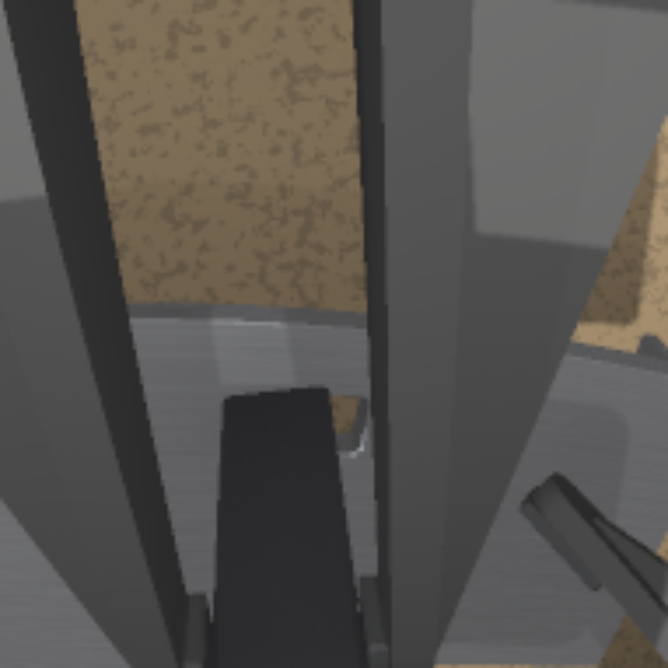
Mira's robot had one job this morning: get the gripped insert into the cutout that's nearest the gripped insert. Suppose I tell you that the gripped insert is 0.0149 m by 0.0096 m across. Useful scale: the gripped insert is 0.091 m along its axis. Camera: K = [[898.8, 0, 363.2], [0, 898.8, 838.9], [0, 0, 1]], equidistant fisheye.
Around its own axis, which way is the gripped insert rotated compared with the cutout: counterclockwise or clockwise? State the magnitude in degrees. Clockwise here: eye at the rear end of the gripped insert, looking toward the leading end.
13° counterclockwise
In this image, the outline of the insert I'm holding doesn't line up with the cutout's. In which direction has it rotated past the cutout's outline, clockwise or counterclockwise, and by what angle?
Counterclockwise, 13°.
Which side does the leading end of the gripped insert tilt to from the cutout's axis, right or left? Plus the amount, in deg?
5° right
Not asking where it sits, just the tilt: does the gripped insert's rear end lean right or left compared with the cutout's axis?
left
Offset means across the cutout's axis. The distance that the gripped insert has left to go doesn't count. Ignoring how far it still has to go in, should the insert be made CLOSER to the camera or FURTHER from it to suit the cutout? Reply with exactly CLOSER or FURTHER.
FURTHER
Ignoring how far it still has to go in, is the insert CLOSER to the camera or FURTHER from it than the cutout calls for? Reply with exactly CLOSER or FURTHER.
CLOSER
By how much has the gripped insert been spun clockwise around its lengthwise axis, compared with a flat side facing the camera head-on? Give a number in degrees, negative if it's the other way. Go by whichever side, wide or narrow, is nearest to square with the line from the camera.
-4
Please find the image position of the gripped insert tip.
[278, 419]
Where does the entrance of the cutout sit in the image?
[313, 424]
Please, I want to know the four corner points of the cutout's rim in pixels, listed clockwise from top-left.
[265, 393], [371, 399], [358, 455], [257, 451]
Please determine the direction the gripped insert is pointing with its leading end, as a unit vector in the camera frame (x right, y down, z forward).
[-0.09, -0.84, 0.54]
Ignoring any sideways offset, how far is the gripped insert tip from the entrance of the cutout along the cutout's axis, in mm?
0.9 mm
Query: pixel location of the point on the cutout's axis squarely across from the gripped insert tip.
[314, 427]
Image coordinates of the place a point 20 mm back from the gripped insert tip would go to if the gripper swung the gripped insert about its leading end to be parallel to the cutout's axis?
[297, 498]
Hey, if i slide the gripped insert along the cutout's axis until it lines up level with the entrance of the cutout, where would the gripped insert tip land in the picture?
[278, 416]
